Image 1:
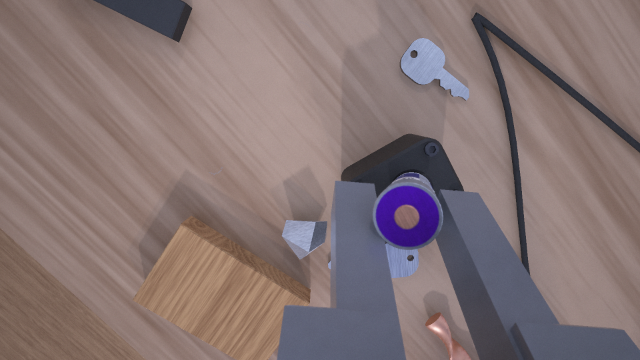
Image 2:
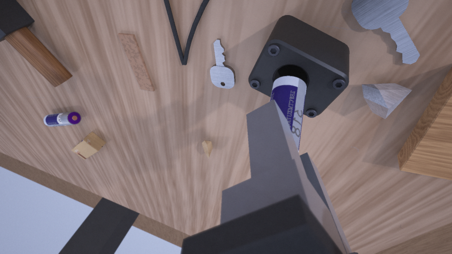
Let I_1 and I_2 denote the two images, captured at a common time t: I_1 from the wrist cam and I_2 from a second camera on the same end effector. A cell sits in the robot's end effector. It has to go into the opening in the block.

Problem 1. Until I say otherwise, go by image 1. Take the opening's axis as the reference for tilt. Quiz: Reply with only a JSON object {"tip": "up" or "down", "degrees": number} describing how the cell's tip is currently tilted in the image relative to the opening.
{"tip": "down", "degrees": 7}
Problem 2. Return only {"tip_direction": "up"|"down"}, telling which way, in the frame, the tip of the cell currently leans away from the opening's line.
{"tip_direction": "down"}
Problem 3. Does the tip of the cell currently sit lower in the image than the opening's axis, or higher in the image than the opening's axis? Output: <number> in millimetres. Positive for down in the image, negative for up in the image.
0
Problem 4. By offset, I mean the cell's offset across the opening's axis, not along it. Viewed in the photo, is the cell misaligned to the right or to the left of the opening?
Left
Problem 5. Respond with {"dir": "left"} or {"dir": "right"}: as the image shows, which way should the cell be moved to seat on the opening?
{"dir": "right"}
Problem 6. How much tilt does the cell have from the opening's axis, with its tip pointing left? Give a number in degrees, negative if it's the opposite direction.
-16
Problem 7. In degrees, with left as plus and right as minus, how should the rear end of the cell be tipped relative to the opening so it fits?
-16°
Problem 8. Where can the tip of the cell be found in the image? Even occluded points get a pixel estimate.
[411, 192]
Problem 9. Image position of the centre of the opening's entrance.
[411, 191]
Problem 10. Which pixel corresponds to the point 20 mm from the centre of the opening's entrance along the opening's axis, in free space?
[424, 202]
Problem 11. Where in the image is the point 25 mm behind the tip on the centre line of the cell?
[410, 198]
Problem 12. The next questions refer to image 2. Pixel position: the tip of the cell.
[289, 86]
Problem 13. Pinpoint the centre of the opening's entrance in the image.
[290, 80]
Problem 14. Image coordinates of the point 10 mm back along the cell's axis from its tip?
[287, 100]
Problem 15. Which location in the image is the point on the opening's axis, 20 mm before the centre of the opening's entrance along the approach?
[283, 102]
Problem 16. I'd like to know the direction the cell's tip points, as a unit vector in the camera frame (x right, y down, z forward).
[0.24, -0.87, 0.43]
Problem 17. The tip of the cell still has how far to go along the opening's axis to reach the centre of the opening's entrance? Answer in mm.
4 mm
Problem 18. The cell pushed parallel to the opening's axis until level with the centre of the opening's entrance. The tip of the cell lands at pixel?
[290, 82]
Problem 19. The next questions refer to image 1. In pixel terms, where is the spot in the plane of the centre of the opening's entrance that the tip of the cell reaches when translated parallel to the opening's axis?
[409, 190]
